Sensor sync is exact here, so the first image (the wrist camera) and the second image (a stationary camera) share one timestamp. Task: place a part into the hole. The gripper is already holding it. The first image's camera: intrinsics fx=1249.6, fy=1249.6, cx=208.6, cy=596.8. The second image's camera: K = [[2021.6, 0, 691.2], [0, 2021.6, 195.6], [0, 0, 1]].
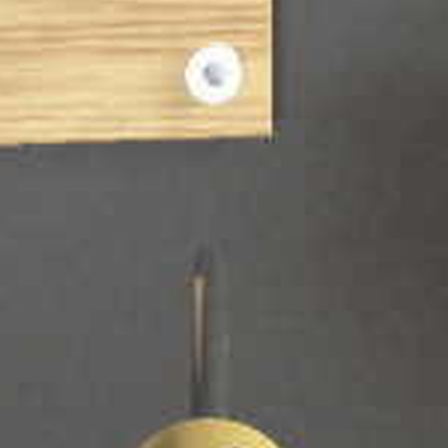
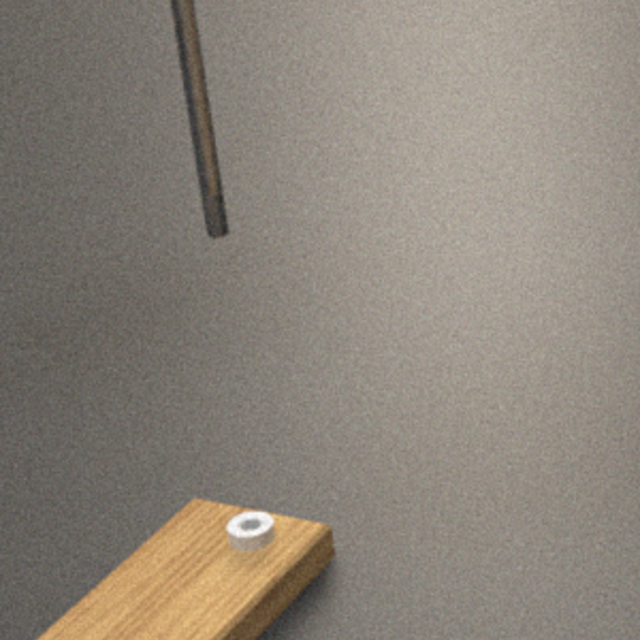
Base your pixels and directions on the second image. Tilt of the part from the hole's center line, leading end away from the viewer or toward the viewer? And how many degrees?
1° toward

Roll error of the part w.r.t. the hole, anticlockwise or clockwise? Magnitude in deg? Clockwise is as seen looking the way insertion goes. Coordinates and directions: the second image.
Hard to tell from this view: somewhere between 11° clockwise and 18° anticlockwise. I'd look again from closer, or from another side.

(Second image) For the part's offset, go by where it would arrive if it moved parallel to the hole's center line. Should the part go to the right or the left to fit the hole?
It should go to the left.

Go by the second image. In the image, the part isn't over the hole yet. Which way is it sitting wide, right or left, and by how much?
Right, 2.0 mm

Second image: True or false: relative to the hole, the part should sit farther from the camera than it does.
True

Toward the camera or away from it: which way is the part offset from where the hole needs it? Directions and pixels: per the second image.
Toward

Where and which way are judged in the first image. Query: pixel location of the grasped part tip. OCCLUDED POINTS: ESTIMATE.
(209, 259)

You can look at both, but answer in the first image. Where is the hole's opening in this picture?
(213, 75)

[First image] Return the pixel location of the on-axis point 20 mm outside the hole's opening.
(212, 113)

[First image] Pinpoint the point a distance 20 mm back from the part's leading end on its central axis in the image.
(209, 321)

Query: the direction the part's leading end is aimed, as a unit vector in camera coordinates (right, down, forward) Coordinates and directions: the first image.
[0.00, -0.64, 0.77]

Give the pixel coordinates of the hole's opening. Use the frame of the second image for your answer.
(250, 524)

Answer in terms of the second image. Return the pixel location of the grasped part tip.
(218, 235)

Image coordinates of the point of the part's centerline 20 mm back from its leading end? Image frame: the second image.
(204, 147)

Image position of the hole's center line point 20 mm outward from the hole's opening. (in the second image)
(239, 448)

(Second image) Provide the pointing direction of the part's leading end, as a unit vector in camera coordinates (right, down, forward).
[0.05, 0.92, 0.38]

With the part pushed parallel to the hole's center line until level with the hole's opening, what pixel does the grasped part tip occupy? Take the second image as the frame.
(259, 526)

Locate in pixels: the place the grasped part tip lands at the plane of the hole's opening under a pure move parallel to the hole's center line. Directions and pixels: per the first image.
(213, 89)
